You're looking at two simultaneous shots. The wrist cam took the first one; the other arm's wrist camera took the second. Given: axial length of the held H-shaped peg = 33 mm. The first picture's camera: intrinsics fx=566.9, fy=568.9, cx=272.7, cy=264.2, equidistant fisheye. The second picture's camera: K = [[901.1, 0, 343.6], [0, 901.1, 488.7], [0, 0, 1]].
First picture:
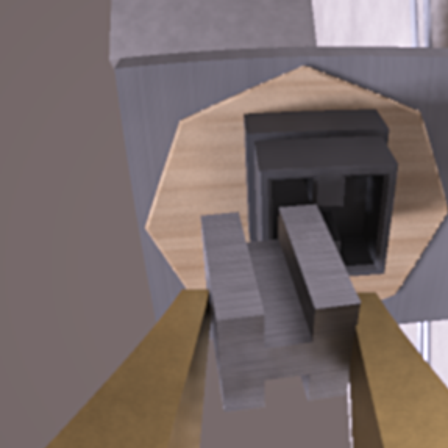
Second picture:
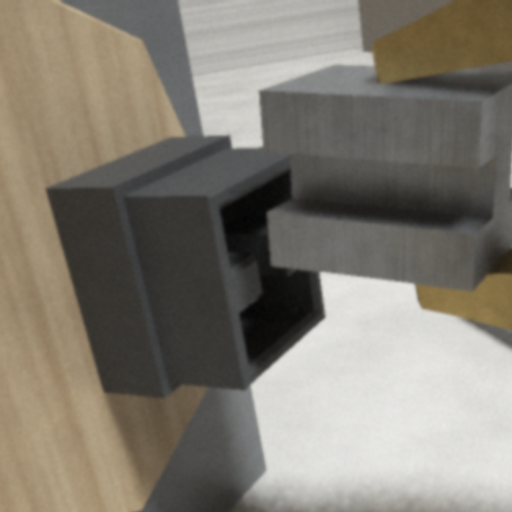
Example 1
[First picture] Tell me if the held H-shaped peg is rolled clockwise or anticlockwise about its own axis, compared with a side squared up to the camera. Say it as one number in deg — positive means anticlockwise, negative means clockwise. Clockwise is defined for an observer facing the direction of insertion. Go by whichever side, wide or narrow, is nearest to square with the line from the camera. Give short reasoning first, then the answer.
Across its leading end, its midline runs from (204, 262) to (313, 251)
Square to the camera, that would run from (206, 271) to (312, 242)
So it's rolled about 12° clockwise
Answer: -12
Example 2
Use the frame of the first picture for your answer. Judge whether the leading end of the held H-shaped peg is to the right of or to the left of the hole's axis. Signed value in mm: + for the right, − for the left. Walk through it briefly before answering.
Leading end at (259, 256), hole at (327, 227)
Gap along the axis ≈ 8.9 mm
Pushed straight in, it lands at (256, 235)
Its miss has a component of 70.9 px to the left
Scale that way ≈ 4.06 px/mm
Offset = 70.9 / 4.06 = 17.5 mm
Answer: -17.5
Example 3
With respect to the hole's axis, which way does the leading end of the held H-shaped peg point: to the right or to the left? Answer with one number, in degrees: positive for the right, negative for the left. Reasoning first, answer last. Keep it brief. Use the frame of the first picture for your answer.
Leading end at (259, 256)
30 mm back along its center line: (284, 349)
If it were straight, that would be at (270, 349)
The difference has a component of 13.5 px to the right
At about 5.17 px/mm, that's 13.5 / 5.17 = 2.6 mm
Its back end leans asin(2.6 / 30) = 5° that way, so its leading end points to the left
Answer: -5
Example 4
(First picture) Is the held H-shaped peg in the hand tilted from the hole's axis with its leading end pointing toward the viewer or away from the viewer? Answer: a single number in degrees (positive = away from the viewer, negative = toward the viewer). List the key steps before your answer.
If it were straight, the held H-shaped peg would be seen about 37° from end-on
It's seen about 38° from end-on
Its back end leans 38 - 37 = 1° away from the viewer, so its leading end points toward the viewer
Answer: -1
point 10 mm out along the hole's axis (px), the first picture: (334, 250)
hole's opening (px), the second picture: (275, 265)
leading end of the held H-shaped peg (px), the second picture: (303, 163)
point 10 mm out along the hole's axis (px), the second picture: (326, 266)
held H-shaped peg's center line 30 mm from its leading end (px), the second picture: (482, 177)
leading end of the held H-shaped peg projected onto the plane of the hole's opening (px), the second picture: (256, 164)
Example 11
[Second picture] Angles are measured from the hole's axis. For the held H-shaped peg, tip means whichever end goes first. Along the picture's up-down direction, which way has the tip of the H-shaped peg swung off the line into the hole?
Upward
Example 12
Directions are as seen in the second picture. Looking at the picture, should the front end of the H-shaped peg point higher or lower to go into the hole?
lower
